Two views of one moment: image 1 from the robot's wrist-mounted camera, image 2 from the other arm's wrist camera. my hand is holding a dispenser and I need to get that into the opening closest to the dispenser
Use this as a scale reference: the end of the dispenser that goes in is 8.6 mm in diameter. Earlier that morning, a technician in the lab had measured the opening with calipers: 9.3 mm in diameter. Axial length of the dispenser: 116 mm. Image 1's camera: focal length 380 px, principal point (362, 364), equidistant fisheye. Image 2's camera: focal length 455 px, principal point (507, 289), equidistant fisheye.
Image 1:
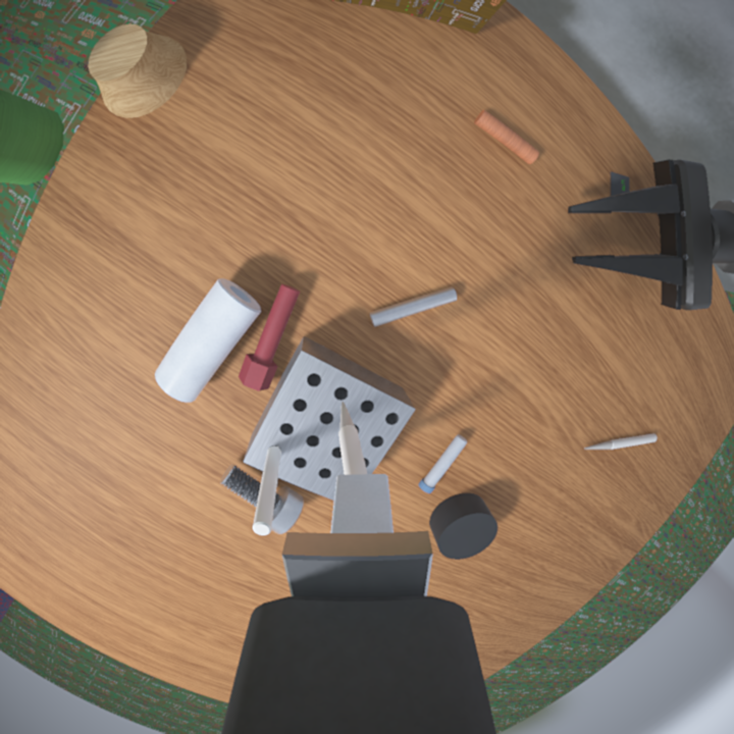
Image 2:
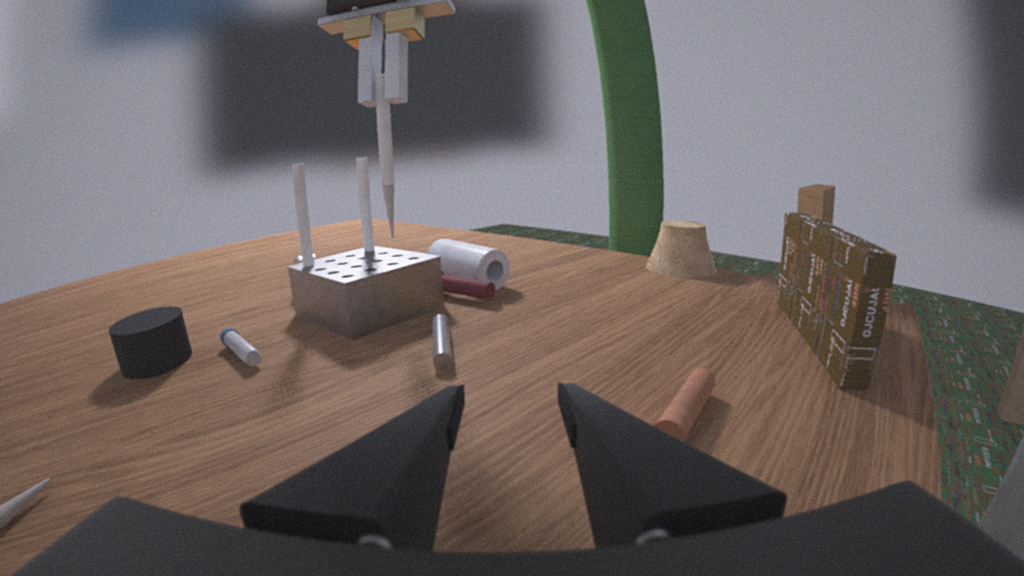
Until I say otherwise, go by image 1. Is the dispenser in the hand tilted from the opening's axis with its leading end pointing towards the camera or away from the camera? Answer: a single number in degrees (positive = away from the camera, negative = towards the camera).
-0.4
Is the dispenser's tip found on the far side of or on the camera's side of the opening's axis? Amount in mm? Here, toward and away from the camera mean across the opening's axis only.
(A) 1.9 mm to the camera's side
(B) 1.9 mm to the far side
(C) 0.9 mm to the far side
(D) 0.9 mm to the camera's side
A
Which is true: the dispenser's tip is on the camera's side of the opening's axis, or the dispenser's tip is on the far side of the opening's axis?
camera's side
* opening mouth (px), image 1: (341, 393)
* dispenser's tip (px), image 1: (342, 402)
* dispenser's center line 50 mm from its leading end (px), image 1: (350, 445)
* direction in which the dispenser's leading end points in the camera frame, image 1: [-0.12, -0.31, 0.94]
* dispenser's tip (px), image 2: (392, 237)
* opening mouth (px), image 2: (392, 263)
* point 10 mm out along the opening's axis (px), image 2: (391, 250)
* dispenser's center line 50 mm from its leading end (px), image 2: (386, 167)
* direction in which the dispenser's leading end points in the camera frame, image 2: [0.04, 0.96, 0.29]
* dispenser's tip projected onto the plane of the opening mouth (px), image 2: (395, 263)
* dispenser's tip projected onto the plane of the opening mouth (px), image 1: (340, 390)
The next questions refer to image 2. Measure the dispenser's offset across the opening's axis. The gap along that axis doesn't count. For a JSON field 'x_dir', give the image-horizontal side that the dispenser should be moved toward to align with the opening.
left
